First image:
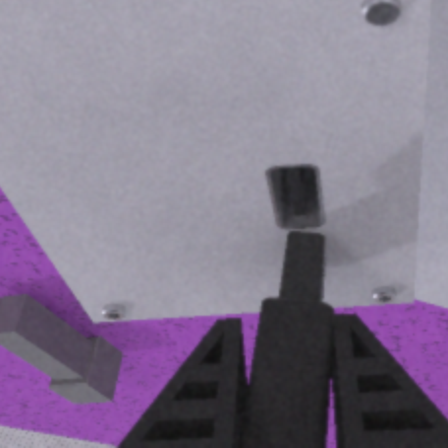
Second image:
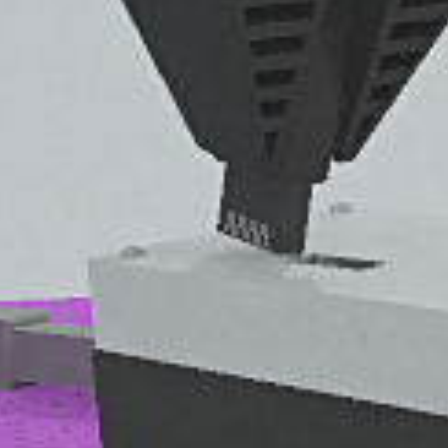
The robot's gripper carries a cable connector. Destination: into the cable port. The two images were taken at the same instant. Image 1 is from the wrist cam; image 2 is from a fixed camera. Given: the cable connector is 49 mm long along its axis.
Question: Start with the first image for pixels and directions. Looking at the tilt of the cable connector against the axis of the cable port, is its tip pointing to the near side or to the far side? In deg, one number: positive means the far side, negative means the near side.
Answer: 8.6
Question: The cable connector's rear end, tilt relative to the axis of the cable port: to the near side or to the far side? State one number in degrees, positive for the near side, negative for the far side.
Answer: 8.6
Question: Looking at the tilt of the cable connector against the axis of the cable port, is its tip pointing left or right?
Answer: Right
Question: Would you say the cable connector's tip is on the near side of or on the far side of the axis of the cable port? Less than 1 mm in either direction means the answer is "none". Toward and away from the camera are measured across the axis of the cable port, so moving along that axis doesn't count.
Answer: Far side
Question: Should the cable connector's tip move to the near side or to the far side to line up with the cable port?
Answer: Near side
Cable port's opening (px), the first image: [296, 198]
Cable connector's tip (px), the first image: [306, 262]
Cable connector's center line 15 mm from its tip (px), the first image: [296, 354]
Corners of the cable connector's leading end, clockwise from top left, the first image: [287, 229], [325, 232], [324, 293], [288, 289]
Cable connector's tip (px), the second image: [259, 242]
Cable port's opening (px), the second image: [336, 262]
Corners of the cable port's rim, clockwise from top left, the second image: [284, 260], [312, 253], [389, 263], [361, 270]
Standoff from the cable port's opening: 1.6 mm
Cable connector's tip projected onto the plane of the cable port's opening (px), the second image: [260, 252]
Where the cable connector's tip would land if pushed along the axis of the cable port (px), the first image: [306, 252]
